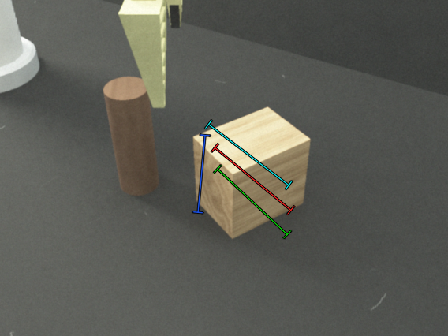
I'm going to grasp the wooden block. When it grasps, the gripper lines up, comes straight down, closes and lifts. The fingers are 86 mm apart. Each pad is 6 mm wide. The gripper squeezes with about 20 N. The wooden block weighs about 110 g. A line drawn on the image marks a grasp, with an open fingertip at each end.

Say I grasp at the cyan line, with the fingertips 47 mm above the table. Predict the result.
It's held firmly, and lifts cleanly.
